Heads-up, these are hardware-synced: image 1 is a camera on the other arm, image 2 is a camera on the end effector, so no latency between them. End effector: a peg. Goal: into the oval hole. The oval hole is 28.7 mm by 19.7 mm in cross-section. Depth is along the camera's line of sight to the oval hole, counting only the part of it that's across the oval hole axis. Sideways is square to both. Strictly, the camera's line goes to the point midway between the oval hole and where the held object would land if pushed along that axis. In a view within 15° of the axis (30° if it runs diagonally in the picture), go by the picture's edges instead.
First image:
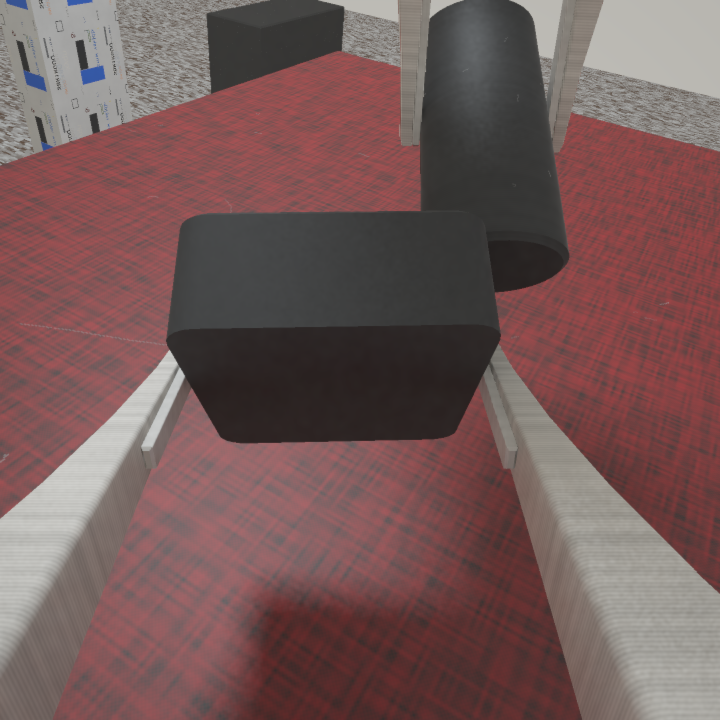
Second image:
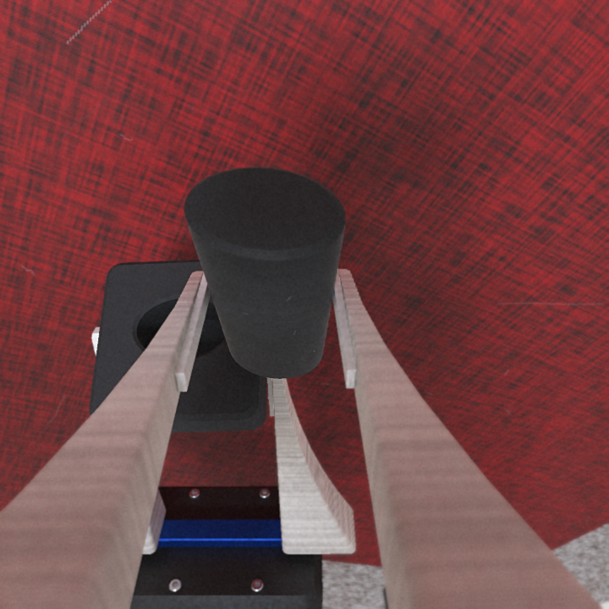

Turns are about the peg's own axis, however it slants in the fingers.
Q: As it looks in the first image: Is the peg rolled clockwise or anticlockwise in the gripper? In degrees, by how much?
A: anticlockwise, 9 degrees
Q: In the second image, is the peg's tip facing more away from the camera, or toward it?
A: away
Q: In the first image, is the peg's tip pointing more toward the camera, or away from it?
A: toward
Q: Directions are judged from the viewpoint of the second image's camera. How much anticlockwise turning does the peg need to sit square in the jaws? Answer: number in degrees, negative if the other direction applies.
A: 9
